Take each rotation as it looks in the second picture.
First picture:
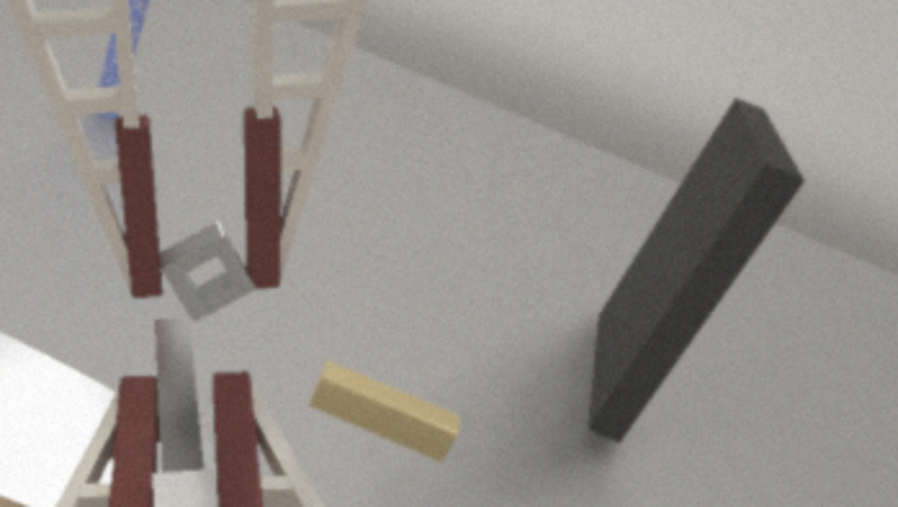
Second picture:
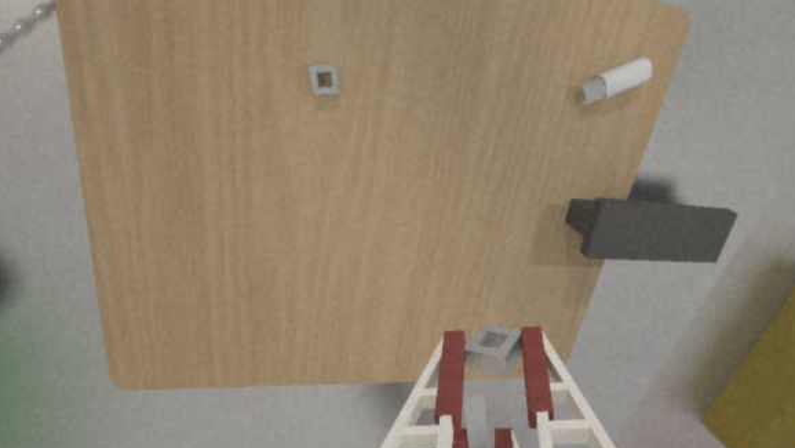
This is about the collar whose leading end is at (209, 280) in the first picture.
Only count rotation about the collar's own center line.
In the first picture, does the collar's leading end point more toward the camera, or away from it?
Toward

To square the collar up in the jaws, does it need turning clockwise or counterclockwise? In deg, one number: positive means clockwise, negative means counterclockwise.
-25
